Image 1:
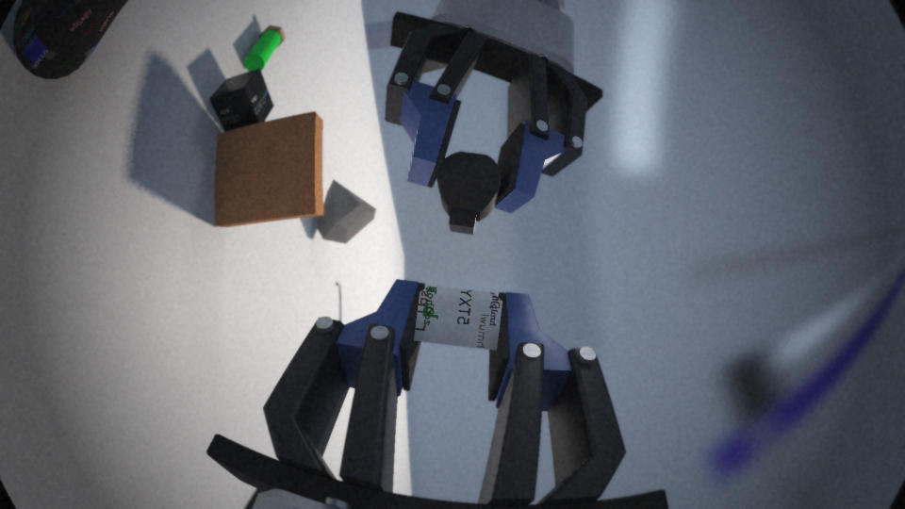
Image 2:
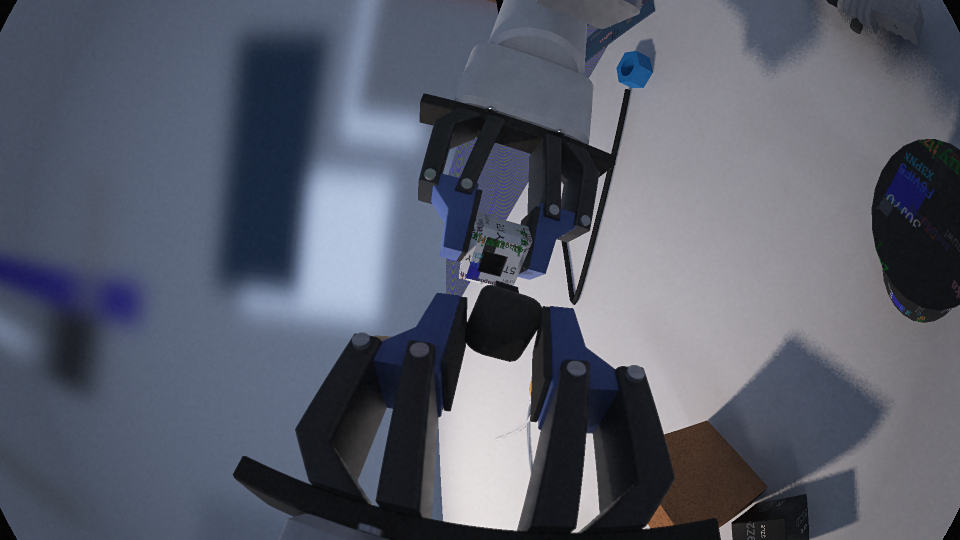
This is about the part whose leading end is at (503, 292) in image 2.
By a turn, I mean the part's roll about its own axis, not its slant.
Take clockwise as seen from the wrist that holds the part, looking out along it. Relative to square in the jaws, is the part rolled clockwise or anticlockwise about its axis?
clockwise
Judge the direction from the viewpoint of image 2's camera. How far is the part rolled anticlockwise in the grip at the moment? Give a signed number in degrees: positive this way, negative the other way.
-16
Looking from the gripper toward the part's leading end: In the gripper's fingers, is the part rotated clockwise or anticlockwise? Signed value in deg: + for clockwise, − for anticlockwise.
16
